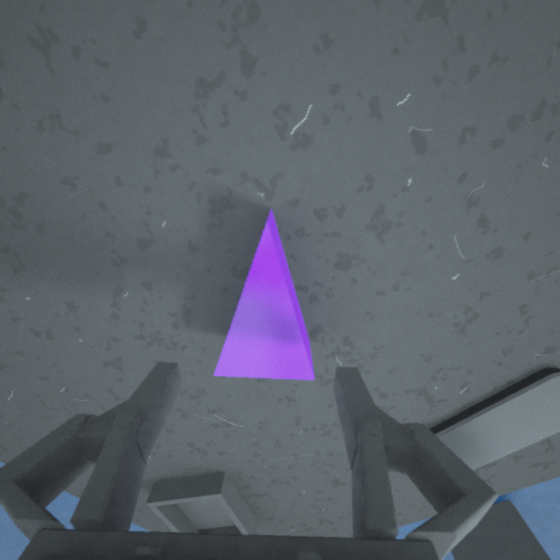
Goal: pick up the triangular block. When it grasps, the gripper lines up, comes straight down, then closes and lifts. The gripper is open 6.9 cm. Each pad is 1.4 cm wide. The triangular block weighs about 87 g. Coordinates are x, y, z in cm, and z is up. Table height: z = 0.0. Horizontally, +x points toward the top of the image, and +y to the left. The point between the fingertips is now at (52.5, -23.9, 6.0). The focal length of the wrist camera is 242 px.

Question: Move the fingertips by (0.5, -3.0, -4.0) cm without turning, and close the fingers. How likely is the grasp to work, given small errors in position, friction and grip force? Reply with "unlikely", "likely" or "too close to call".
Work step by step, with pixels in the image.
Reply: Open fingertips: (255, 316) and (373, 319)
Their height above the table: 2.0 cm
Way in: a finger hits the triangular block at (251, 322).
Answer: unlikely

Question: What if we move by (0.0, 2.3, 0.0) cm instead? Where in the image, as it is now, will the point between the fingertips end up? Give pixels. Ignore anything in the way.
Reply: (205, 376)

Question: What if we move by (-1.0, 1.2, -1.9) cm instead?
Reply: (239, 362)

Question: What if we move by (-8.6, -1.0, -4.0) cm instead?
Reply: (281, 419)

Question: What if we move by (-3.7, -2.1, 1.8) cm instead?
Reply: (304, 471)
